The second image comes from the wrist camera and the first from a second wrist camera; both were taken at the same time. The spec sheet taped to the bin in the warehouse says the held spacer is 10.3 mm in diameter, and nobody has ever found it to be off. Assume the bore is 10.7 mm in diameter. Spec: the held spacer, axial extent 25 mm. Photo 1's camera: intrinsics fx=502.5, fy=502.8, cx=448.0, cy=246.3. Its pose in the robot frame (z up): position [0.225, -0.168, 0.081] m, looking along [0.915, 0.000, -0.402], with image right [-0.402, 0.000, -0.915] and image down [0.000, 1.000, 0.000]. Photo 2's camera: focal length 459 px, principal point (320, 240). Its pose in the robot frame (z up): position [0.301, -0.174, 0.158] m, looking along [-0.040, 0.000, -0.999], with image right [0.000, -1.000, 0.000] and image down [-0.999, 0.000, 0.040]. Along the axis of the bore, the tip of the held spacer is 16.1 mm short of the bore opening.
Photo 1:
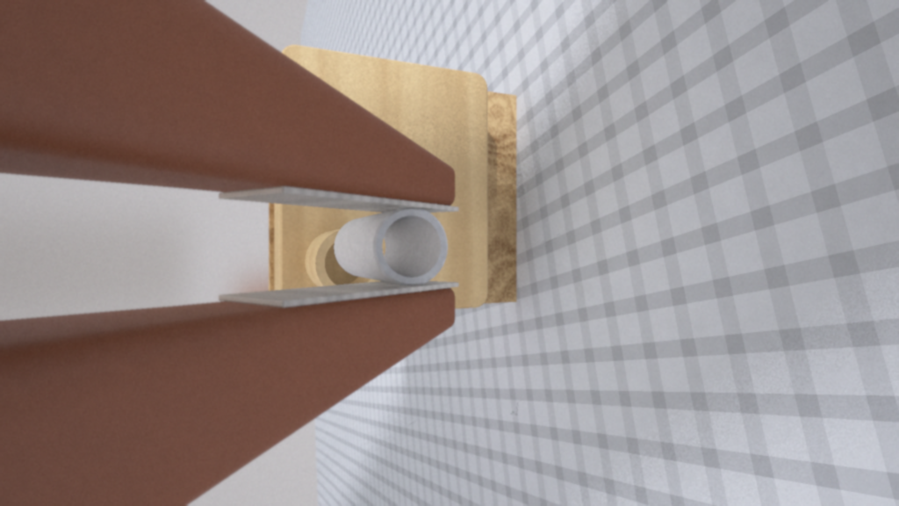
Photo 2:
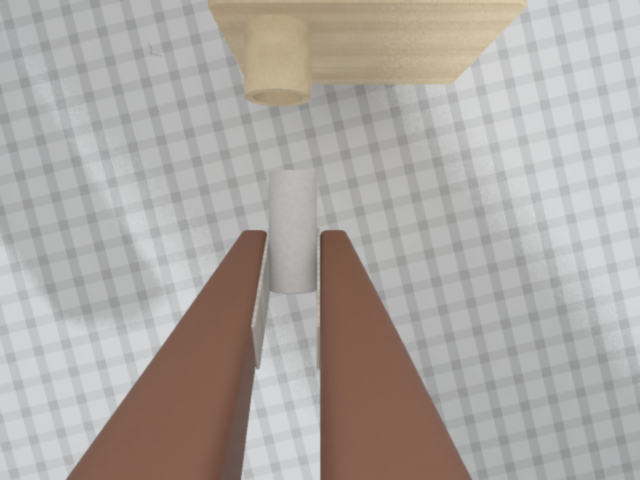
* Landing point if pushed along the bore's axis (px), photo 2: (292, 96)
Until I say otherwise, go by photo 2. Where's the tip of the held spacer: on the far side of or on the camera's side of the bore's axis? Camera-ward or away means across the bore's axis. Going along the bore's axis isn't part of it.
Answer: Camera's side
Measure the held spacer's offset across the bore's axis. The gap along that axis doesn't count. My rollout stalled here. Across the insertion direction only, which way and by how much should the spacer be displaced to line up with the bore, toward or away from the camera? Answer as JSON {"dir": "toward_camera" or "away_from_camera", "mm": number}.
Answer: {"dir": "away_from_camera", "mm": 1.6}
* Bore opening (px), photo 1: (351, 263)
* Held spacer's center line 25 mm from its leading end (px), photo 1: (411, 246)
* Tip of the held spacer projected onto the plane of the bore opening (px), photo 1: (344, 247)
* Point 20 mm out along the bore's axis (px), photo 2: (278, 191)
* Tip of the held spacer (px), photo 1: (363, 247)
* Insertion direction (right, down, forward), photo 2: [0.00, -1.00, -0.04]
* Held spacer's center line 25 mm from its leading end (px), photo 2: (293, 289)
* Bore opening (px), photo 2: (277, 98)
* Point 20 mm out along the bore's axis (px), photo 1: (377, 266)
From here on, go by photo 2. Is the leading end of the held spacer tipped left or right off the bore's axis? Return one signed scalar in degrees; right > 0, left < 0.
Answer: 0
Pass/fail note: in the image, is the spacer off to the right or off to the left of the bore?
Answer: Off to the right
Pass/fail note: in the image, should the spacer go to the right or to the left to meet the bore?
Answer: To the left
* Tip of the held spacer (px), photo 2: (292, 172)
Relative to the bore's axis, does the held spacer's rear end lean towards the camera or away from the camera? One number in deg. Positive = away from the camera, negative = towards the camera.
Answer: 0
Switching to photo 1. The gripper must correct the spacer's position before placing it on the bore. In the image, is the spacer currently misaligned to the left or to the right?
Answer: To the left
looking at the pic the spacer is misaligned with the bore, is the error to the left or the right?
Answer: to the left
